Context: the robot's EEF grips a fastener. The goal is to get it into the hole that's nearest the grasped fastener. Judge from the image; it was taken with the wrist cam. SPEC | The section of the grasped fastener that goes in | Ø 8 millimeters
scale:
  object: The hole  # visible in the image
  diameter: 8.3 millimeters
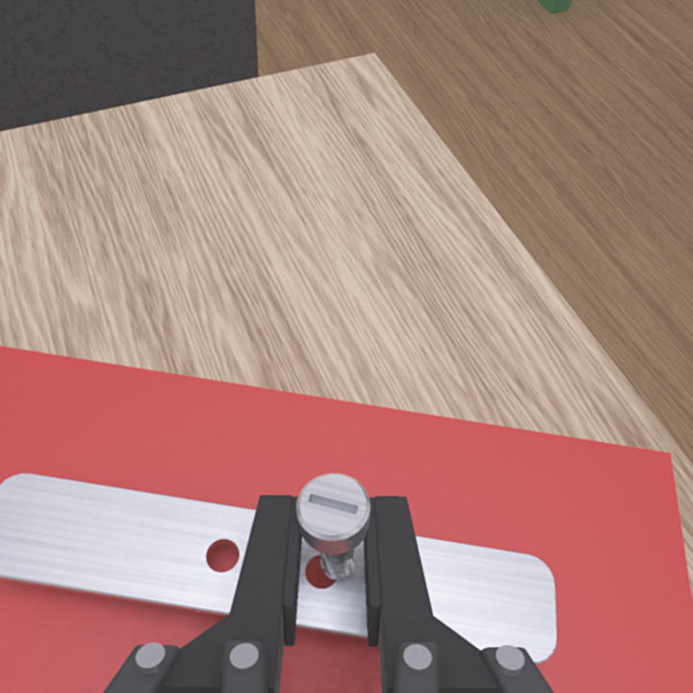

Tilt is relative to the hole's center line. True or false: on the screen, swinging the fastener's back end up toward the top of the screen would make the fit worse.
True
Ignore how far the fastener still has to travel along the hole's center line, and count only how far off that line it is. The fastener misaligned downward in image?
No
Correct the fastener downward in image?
Yes
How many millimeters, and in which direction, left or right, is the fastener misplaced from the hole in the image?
4 mm, right
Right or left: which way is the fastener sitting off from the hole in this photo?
right
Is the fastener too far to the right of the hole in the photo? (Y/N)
Y
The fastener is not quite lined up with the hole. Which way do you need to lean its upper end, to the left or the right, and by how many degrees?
To the right, 6°
